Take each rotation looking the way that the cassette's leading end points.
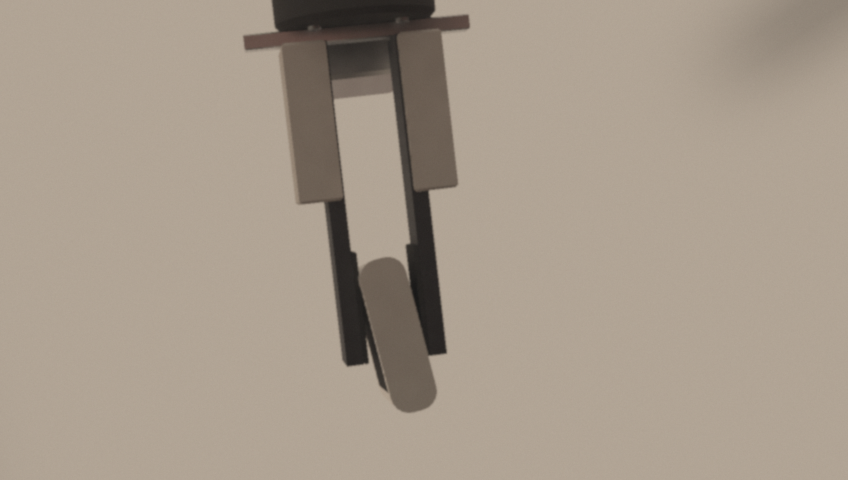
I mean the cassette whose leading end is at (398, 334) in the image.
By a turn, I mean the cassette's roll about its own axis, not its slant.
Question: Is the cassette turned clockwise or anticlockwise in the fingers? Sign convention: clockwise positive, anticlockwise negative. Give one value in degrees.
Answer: 8

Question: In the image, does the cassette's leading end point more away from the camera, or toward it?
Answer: toward

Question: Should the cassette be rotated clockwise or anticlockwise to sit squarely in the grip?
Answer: anticlockwise
